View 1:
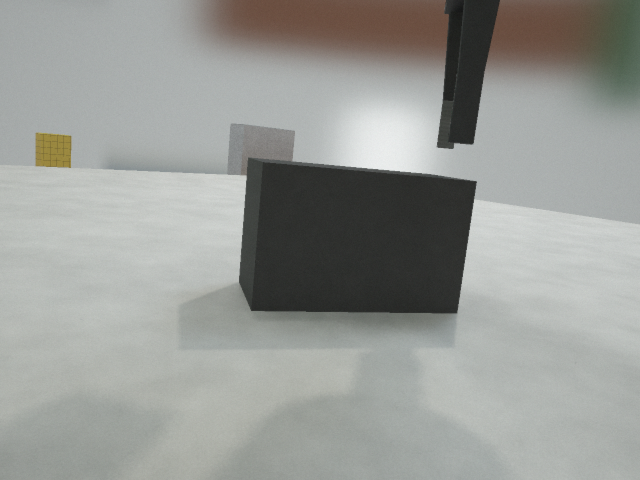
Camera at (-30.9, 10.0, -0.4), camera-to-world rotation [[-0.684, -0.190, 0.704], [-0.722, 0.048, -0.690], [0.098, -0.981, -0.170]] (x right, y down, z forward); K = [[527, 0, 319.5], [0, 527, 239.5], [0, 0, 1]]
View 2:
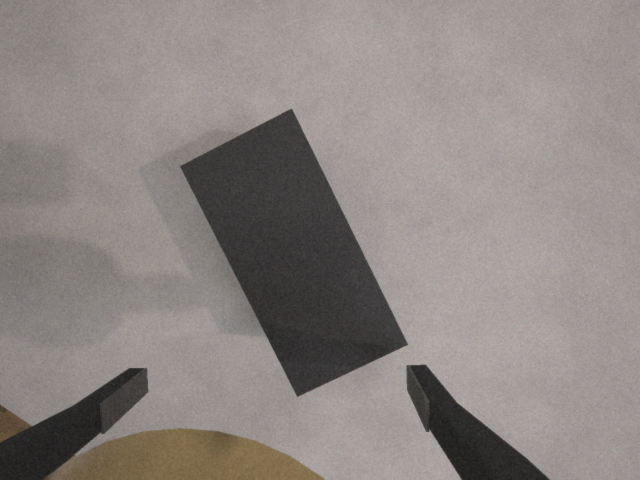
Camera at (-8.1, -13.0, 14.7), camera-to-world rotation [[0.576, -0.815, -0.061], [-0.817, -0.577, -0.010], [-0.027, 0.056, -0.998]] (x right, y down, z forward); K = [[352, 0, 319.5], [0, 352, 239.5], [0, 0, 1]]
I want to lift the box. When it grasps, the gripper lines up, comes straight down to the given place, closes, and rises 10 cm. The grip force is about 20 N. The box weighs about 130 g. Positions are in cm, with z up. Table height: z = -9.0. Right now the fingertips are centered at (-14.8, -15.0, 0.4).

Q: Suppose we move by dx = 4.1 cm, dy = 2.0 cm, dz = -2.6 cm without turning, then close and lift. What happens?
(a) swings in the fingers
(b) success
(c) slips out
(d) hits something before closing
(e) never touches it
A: b

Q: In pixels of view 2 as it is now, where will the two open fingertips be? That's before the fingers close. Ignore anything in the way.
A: (187, 266) and (411, 262)

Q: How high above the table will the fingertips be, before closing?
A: 6.8 cm
